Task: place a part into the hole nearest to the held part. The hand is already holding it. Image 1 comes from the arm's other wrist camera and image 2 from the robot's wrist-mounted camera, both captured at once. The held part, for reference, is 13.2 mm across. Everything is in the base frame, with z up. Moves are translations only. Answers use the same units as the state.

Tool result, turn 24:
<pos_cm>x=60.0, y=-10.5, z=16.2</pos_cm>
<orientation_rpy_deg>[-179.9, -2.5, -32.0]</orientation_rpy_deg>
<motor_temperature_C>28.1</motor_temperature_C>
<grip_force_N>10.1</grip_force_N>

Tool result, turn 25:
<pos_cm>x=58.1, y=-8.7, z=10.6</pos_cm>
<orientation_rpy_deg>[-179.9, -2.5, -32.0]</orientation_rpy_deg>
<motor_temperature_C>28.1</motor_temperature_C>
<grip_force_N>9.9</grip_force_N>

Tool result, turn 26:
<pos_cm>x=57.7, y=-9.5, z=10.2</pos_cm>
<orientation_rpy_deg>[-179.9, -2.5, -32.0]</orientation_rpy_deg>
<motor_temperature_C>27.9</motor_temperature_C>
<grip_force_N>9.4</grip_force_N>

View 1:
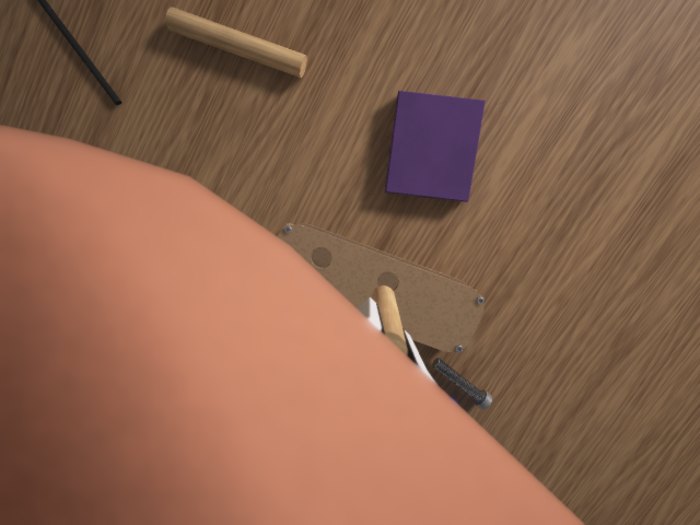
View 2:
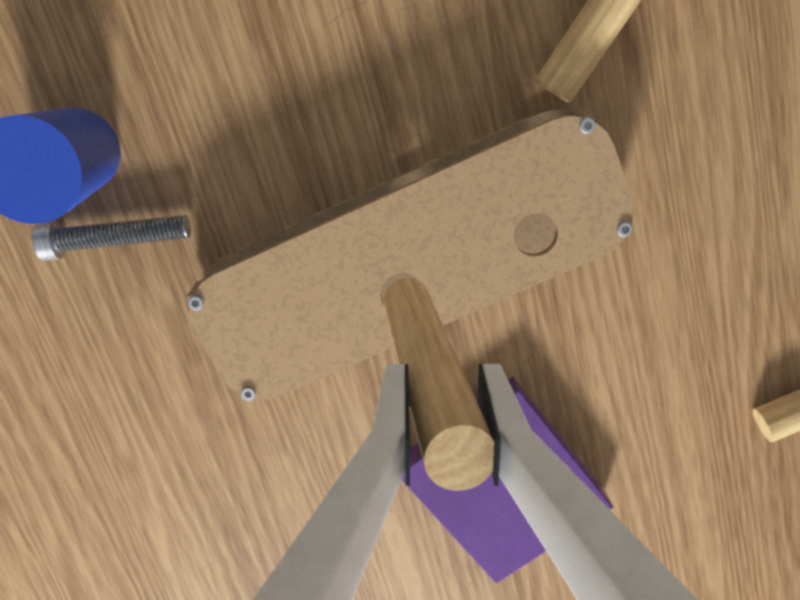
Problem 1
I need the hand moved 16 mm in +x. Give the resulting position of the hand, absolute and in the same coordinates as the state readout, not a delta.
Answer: x=59.3, y=-9.5, z=10.2
